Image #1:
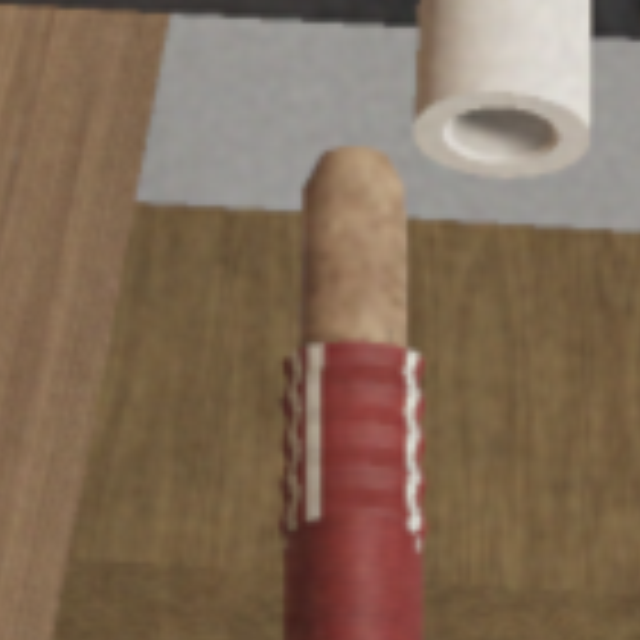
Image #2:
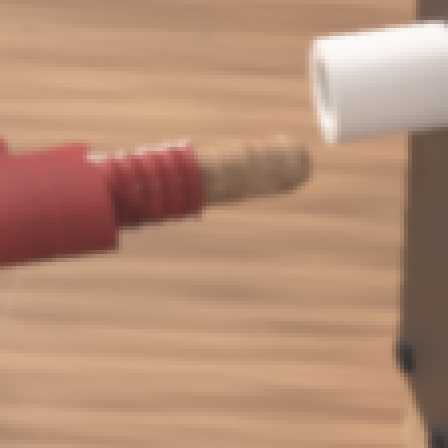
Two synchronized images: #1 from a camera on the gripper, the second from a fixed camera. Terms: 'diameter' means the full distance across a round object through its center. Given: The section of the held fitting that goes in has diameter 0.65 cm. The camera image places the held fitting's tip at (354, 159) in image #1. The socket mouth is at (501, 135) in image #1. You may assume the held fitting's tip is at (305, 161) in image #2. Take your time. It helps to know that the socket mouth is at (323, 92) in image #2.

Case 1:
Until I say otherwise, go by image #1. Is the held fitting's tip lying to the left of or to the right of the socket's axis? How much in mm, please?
Left, 9 mm
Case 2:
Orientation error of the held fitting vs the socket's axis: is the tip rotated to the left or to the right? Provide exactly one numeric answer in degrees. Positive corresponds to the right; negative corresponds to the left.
-3.4
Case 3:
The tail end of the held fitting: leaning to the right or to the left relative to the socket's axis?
Right
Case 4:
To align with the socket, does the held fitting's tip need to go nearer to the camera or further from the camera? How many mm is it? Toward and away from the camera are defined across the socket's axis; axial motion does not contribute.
0 mm
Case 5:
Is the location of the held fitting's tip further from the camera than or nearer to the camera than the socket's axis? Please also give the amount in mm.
0 mm
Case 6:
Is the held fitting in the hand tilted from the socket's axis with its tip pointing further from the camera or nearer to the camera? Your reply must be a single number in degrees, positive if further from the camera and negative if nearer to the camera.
-5.0
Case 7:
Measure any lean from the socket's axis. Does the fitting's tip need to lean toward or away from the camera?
It needs to lean away from the camera.
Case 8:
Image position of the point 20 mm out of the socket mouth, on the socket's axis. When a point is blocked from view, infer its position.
(494, 447)
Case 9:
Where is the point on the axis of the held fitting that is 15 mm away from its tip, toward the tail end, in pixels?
(353, 398)
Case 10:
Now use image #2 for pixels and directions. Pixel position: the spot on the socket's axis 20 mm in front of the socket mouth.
(142, 119)
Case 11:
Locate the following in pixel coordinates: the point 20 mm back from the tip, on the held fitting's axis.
(130, 190)
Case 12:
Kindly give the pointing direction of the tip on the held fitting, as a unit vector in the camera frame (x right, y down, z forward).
[0.94, -0.16, 0.32]
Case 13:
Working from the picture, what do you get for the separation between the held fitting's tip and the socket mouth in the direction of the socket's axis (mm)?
2 mm
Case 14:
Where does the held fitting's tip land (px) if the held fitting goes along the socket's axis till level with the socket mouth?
(322, 158)
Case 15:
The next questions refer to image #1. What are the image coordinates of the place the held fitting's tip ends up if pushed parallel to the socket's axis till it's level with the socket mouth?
(355, 131)
